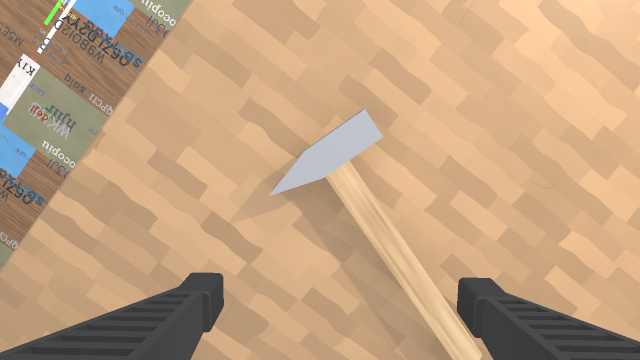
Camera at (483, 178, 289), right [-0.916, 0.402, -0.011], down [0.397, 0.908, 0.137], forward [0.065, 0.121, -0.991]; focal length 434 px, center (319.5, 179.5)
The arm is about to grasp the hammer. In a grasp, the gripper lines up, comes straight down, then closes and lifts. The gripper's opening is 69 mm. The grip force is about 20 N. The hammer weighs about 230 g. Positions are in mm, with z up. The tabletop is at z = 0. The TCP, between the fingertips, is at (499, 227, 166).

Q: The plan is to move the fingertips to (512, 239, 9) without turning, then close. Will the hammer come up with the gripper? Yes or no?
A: No

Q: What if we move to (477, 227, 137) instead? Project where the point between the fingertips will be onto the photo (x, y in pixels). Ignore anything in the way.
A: (393, 238)

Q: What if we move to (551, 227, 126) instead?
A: (216, 303)

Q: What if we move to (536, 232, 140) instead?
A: (250, 316)

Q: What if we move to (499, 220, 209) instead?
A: (334, 349)

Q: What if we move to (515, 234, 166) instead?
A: (301, 332)

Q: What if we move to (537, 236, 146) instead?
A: (249, 335)
